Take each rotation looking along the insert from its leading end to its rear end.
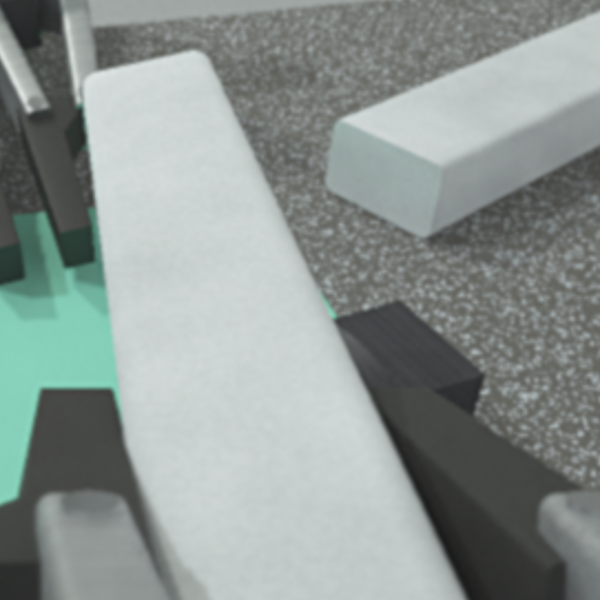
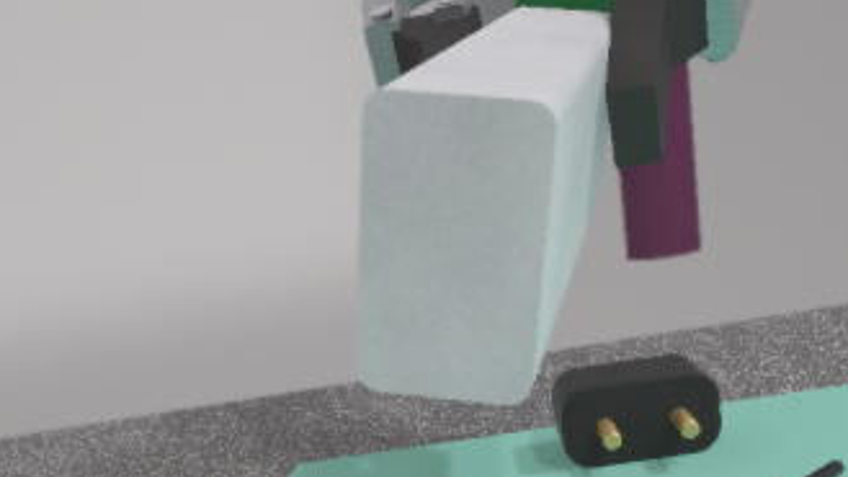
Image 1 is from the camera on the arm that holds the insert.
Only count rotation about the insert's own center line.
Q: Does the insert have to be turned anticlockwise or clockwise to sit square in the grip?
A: Anticlockwise
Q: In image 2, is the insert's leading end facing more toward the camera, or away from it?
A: Toward
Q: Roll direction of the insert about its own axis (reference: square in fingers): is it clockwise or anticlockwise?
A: Clockwise
